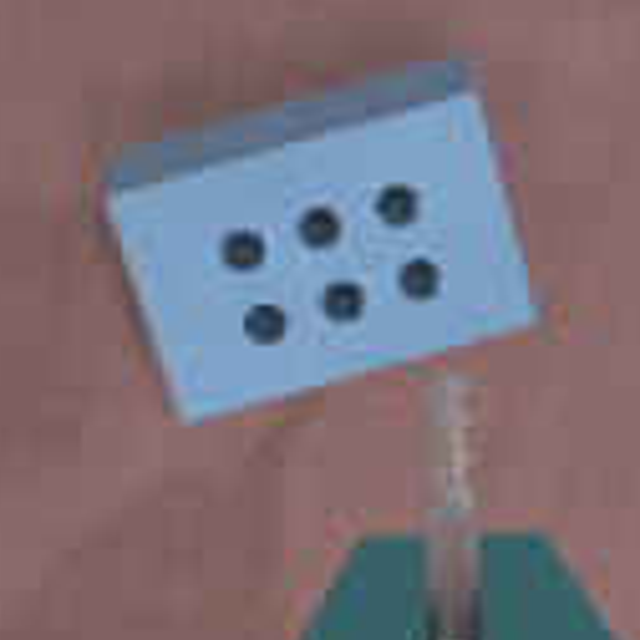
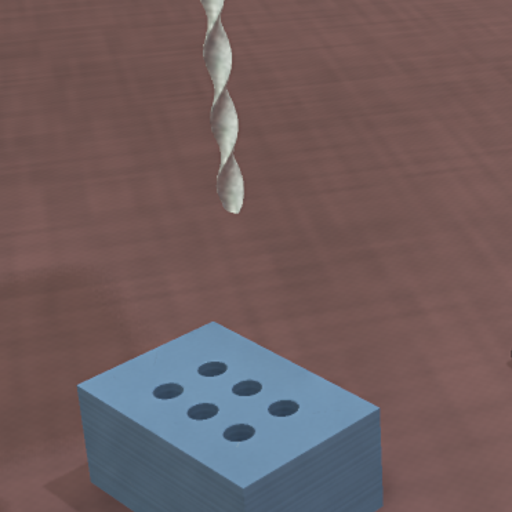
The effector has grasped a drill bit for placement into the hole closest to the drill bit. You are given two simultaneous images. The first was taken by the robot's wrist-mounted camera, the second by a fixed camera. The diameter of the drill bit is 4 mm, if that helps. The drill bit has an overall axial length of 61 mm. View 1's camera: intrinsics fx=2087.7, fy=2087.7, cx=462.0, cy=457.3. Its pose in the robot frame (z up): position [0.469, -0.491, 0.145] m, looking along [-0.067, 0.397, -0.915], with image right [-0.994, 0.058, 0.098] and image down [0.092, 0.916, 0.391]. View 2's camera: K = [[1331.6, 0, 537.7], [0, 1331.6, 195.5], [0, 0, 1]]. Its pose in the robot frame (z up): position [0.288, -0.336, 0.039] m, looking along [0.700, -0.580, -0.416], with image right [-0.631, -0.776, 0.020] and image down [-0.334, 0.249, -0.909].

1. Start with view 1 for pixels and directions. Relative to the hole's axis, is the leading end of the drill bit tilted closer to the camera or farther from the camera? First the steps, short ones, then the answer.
Leading end at x=447, y=383
50 mm back along its center line: x=453, y=605
If it were straight, that would be at x=506, y=616
The difference has a component of 22.4 px closer to the camera
At about 11.53 px/mm, that's 22.4 / 11.53 = 1.9 mm
Its tail end leans asin(1.9 / 50) = 2° that way, so its leading end points farther from the camera
So: farther
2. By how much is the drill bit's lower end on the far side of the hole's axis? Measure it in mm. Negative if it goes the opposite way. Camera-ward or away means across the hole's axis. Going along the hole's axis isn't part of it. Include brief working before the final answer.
View 1: leading end at x=447, y=383, hole at x=419, y=280
View 2: leading end at x=232, y=209, hole at x=239, y=432
Let g be the gap along the axis, d the offset away from view 1's camera, and s the offset to the right in view 1
s ≈ 0.2 mm
In view 1 it looks 10.5 mm out along the axis: 0.32 g + 0.95 d = 10.5
In view 2 it looks 32.8 mm out along the axis: 0.83 g - 0.32 d - 0.46 s = 32.8
Solving: g = 38.8 mm, d = -2.0 mm
So: -2.0
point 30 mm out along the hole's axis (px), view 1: x=441, y=371
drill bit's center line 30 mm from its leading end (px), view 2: x=213, y=11
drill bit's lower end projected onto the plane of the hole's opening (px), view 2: x=250, y=427
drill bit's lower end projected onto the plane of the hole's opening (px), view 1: x=416, y=263
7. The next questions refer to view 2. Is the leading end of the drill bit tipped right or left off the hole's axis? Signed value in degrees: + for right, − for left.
1
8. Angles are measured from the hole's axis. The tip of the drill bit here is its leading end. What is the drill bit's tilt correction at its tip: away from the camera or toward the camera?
The tip needs 5° away from the camera.
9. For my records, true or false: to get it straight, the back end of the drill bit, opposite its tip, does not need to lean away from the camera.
True
